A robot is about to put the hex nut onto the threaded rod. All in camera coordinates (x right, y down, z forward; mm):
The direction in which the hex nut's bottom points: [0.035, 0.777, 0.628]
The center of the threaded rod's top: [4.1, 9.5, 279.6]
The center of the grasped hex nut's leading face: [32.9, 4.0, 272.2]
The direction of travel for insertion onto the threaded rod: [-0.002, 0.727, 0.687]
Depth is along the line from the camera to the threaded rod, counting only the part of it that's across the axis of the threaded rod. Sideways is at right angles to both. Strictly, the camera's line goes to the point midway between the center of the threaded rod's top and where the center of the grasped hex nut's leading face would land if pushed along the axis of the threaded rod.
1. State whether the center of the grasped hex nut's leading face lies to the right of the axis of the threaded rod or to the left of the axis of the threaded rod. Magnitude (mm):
Right, 29 mm

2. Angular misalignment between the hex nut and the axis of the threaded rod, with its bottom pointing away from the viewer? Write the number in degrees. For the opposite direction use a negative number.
-4.2

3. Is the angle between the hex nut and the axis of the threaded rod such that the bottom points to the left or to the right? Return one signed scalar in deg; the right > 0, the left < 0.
2.5
